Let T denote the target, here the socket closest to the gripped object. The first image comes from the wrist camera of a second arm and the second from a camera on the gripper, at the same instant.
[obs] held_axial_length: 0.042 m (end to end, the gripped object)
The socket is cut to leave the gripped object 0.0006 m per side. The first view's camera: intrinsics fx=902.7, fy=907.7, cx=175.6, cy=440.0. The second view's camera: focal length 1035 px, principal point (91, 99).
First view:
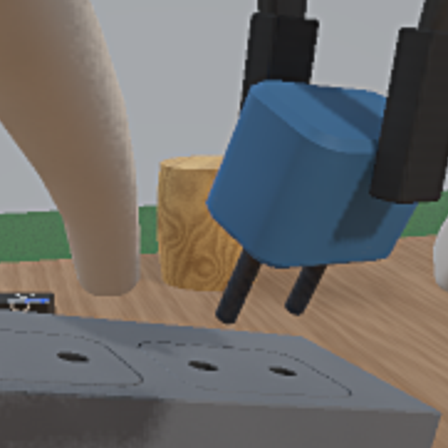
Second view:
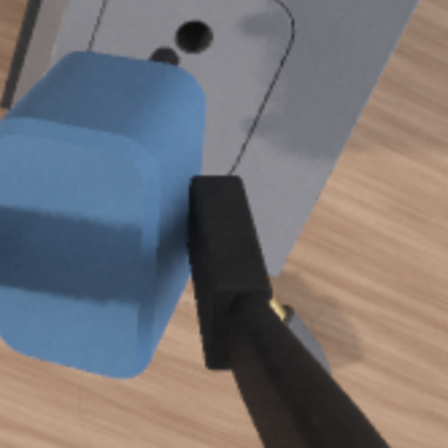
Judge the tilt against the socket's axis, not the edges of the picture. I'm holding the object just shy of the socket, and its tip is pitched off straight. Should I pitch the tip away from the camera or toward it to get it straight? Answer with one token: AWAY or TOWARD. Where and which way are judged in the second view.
TOWARD

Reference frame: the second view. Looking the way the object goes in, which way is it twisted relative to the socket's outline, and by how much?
Counterclockwise, 16°

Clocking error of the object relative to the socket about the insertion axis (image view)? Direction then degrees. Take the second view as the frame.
CCW 16 deg

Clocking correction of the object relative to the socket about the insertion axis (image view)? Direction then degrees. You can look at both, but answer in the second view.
CW 16 deg

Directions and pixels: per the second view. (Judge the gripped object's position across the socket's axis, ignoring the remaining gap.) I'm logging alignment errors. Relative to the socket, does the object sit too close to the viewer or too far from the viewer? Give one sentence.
It sits too close to the viewer.

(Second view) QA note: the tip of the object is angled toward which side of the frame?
Right

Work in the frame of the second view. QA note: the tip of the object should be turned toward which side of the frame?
Left

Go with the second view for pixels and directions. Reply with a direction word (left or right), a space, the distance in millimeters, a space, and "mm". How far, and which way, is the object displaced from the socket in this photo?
left 2.5 mm

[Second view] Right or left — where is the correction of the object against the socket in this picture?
Right

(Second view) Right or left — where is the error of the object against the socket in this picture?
Left
